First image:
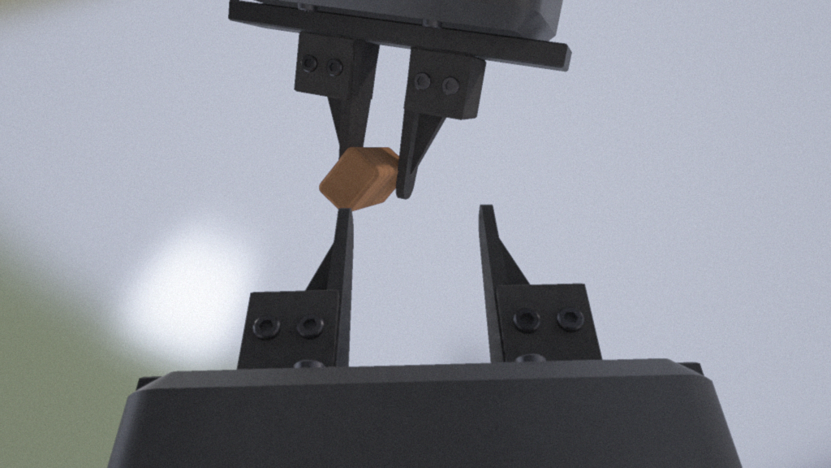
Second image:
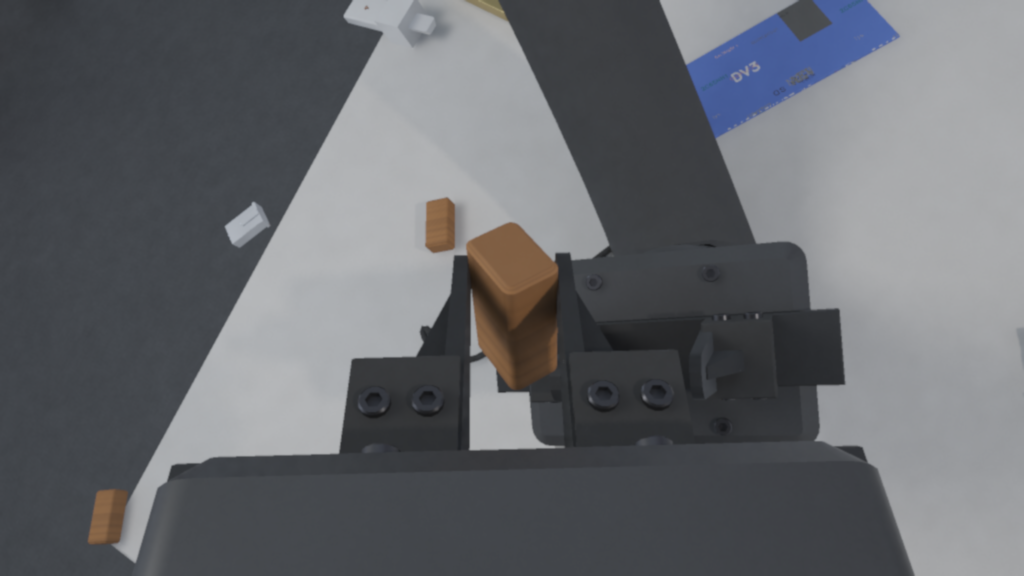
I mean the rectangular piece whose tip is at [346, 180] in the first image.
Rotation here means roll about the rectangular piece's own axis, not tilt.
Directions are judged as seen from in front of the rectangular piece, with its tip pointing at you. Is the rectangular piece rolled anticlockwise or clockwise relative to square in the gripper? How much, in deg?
31° clockwise
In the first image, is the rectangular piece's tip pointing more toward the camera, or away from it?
Toward
